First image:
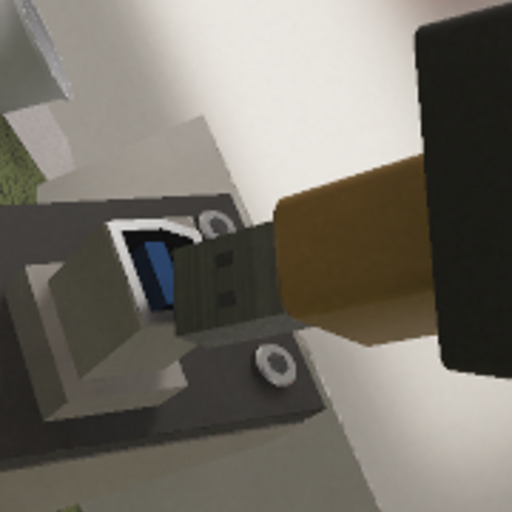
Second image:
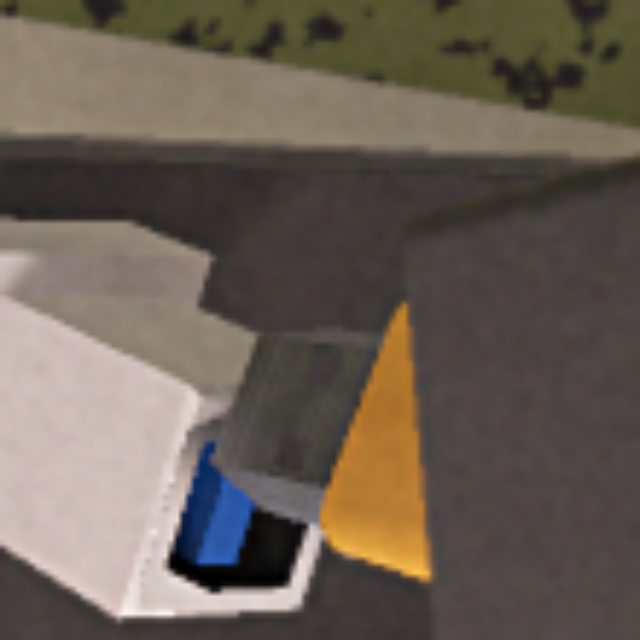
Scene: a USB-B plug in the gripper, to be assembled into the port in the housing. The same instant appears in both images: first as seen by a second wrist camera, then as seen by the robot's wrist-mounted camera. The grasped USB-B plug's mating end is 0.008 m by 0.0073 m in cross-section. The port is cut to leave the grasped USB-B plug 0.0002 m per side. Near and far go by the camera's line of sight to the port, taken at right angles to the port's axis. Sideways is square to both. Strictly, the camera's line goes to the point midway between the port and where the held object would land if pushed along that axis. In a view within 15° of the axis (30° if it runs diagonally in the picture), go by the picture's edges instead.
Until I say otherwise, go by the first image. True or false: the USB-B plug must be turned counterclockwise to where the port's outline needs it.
True
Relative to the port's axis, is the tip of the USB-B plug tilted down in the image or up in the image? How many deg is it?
20 deg up
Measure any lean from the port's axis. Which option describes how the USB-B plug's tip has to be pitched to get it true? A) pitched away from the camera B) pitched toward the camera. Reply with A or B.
A
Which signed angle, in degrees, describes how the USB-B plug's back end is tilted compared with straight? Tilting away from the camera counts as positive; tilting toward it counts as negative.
+8°
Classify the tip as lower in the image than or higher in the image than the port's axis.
Lower
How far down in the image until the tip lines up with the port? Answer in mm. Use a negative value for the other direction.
-4
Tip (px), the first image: (199, 303)
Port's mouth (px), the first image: (169, 267)
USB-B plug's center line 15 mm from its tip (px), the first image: (354, 265)
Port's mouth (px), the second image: (250, 504)
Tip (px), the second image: (306, 423)
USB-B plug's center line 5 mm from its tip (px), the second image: (377, 436)
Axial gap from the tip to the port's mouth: 2 mm
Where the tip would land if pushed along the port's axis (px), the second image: (276, 409)
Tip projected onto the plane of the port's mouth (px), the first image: (189, 311)
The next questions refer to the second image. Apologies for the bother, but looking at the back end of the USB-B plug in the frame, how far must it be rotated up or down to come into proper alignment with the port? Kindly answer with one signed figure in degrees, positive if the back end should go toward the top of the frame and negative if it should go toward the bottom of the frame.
-8°
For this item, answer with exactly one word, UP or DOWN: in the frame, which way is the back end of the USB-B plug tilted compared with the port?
UP
